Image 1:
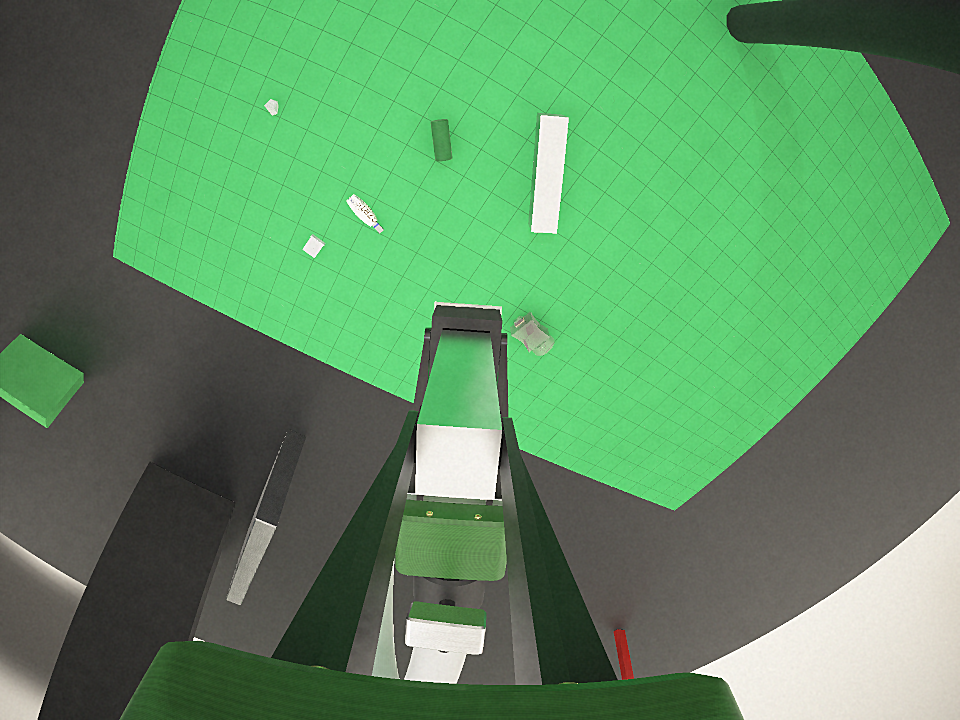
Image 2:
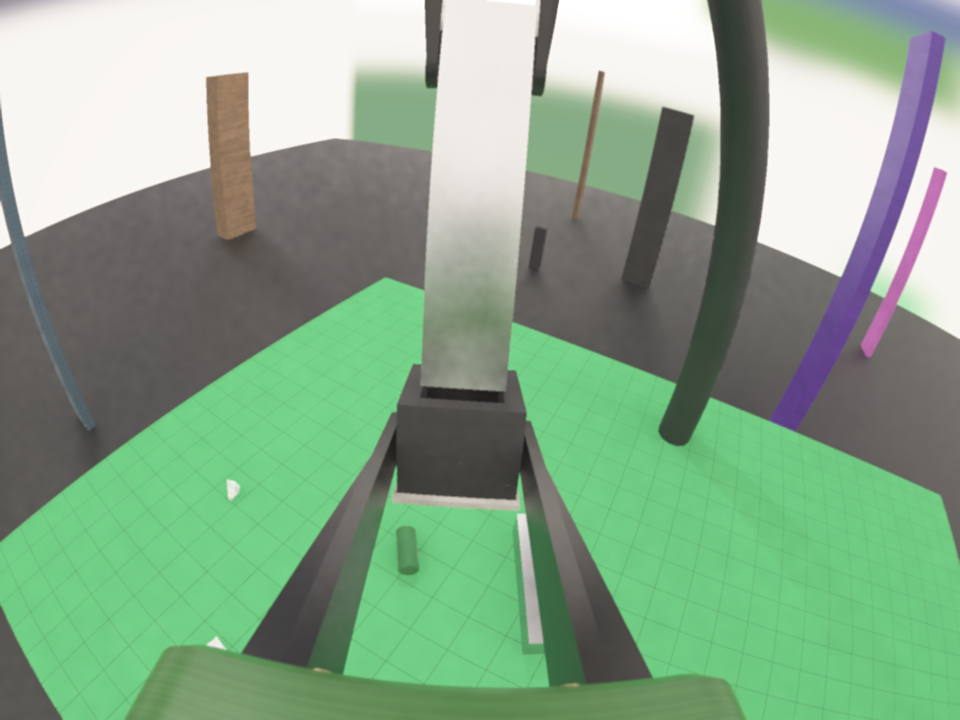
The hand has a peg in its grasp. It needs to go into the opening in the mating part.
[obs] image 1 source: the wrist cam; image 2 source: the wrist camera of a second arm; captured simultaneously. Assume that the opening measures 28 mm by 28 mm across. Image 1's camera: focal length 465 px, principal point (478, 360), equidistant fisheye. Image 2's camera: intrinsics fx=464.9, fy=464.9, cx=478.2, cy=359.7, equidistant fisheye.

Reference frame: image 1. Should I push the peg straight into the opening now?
Yes. It's lined up and straight, so guide it straight in.
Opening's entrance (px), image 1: (464, 352)
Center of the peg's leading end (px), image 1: (464, 354)
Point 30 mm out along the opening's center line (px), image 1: (463, 368)
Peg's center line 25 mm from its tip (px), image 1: (463, 367)
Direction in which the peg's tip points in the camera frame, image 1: [-0.01, -0.31, 0.95]
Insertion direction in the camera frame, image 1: [-0.01, -0.31, 0.95]
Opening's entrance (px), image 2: (463, 385)
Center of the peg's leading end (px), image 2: (464, 374)
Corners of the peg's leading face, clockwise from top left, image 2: (428, 359), (501, 364), (505, 391), (420, 385)
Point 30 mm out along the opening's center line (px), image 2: (468, 302)
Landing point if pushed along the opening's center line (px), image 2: (463, 385)
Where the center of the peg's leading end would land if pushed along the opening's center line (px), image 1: (464, 352)
